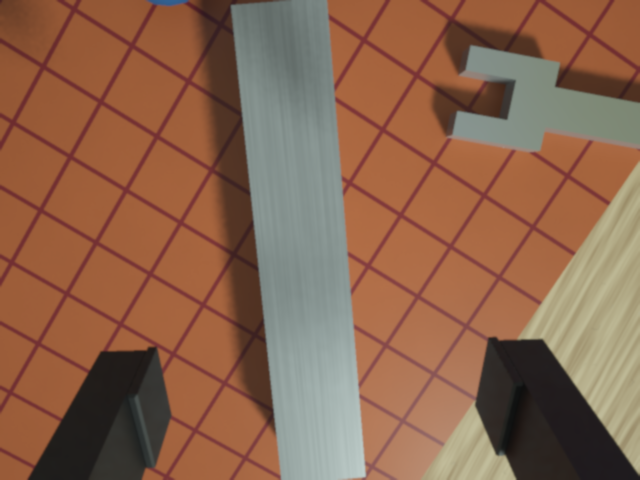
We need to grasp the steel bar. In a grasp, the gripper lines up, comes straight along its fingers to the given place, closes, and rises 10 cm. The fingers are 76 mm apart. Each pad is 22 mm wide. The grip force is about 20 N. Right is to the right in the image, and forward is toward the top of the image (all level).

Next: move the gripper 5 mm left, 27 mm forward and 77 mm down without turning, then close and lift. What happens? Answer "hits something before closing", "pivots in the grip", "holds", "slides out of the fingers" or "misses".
holds

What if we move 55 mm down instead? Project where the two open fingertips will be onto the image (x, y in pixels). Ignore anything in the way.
[211, 314] and [423, 309]

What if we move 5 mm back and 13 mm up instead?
[147, 428] and [501, 416]

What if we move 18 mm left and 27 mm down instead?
[131, 343] and [388, 335]
